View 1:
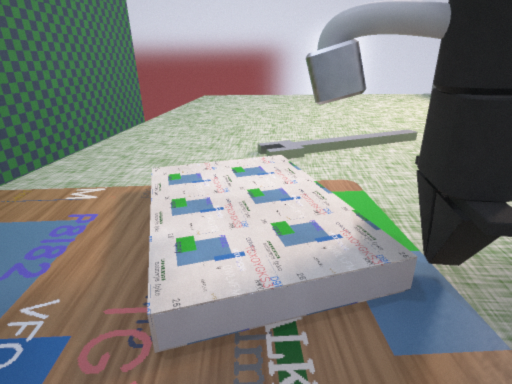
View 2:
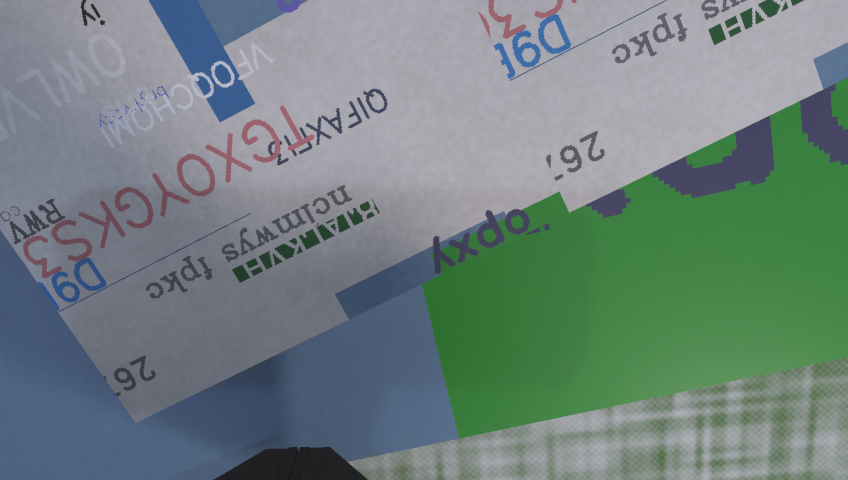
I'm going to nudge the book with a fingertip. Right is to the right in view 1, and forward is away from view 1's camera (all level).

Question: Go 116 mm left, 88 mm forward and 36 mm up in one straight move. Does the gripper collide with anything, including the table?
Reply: Yes.
